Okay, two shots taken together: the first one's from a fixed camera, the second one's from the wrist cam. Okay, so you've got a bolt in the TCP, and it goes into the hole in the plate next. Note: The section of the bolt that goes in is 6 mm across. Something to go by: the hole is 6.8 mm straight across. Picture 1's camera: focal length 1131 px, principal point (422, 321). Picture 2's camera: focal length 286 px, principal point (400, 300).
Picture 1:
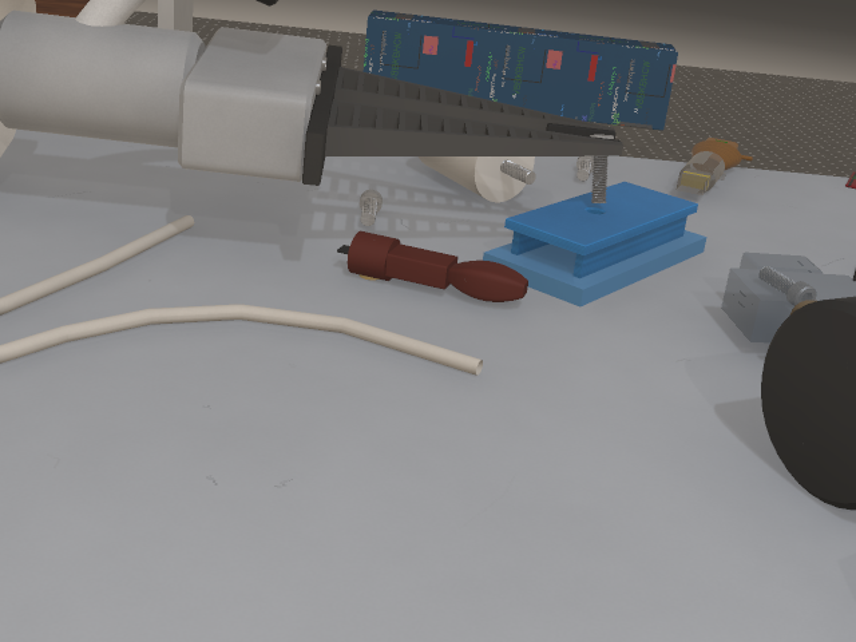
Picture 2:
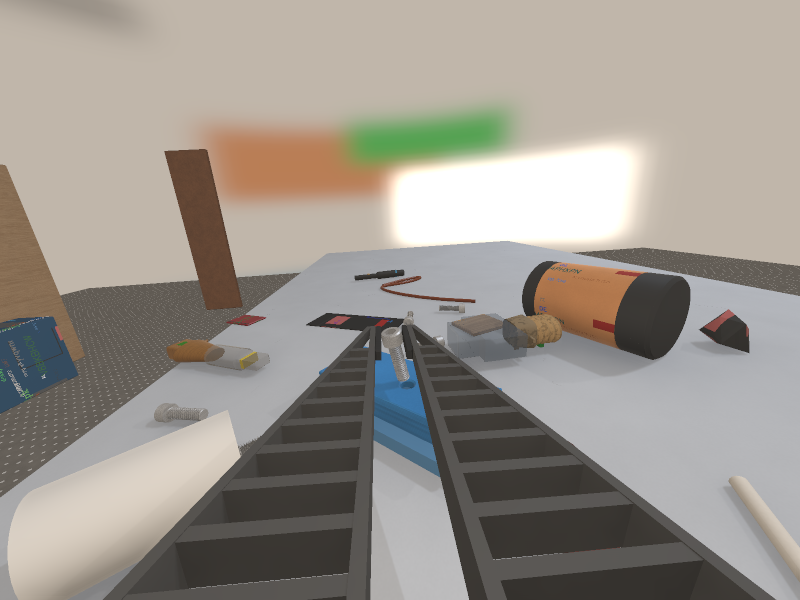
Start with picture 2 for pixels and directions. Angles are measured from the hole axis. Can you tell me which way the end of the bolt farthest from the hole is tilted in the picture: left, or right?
Left
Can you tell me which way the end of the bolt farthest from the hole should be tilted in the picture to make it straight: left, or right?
Right
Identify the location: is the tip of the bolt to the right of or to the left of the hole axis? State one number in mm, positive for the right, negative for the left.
-1.5
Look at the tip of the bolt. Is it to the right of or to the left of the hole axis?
Left
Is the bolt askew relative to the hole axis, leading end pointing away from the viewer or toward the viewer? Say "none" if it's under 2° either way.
Away
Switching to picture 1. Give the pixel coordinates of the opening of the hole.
(595, 210)
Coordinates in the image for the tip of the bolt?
(598, 202)
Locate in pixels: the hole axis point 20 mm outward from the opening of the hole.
(604, 160)
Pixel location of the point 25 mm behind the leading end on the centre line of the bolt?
(601, 136)
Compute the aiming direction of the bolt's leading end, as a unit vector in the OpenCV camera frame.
[-0.01, 0.97, 0.23]
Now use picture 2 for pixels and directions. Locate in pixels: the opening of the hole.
(407, 384)
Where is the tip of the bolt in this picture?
(403, 377)
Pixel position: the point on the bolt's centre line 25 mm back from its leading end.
(390, 332)
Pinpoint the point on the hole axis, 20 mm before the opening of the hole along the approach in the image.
(404, 345)
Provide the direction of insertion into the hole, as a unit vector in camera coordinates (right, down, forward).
[0.06, 0.96, 0.29]
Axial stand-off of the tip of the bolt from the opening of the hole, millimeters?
2.8 mm
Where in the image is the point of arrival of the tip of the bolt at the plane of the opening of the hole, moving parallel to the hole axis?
(403, 383)
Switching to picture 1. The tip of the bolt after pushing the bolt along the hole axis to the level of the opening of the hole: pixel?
(597, 209)
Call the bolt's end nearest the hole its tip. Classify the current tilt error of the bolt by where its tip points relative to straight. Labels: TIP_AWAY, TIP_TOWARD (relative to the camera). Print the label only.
TIP_TOWARD
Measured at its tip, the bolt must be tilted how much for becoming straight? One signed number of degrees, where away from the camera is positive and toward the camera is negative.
+9°
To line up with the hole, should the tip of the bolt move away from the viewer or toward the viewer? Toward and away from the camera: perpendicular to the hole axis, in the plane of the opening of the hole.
Toward
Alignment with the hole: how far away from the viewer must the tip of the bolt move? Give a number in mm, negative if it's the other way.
-1.7
